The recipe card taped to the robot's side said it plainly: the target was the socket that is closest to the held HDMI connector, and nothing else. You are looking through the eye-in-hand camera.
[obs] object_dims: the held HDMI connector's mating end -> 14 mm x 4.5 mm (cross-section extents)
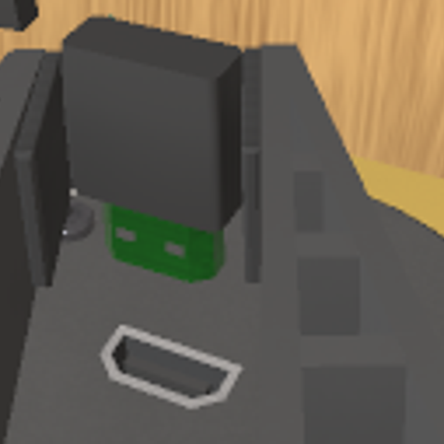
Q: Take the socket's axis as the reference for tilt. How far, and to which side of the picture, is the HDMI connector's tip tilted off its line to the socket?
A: 4.9° to the left
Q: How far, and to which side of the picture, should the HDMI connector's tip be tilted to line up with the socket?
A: 4.9° to the right
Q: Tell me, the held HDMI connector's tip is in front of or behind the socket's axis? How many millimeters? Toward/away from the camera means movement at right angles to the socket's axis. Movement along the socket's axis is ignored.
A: behind, 1.7 mm
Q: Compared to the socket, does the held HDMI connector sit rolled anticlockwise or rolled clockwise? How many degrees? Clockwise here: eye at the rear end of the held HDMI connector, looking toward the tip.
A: anticlockwise, 1.1 deg
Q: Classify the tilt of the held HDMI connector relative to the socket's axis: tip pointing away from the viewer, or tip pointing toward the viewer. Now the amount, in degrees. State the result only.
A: toward, 6.3 deg
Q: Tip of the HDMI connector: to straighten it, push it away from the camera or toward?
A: Away
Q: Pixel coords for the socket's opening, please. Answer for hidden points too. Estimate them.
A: x=165, y=368
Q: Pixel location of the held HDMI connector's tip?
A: x=160, y=260
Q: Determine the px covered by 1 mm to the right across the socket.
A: 8.5
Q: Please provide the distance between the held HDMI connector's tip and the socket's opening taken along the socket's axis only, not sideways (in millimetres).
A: 16.1 mm
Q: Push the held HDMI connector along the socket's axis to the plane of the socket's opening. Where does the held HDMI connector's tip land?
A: x=175, y=355
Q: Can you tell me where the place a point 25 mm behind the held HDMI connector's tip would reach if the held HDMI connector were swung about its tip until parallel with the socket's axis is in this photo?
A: x=134, y=88
